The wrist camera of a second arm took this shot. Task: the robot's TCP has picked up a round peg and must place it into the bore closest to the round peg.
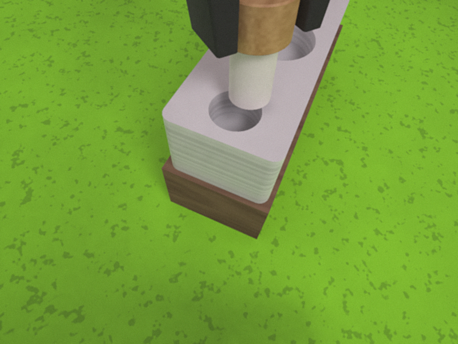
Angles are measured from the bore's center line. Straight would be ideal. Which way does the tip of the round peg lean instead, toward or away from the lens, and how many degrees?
Toward the lens, 4°
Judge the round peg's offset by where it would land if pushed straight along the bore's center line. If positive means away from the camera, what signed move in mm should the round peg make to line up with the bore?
-6.7 mm
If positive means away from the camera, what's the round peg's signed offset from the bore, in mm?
+6.7 mm
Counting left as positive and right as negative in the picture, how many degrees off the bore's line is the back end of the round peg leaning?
3°
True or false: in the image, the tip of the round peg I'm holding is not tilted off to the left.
True
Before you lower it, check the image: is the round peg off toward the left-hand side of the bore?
No
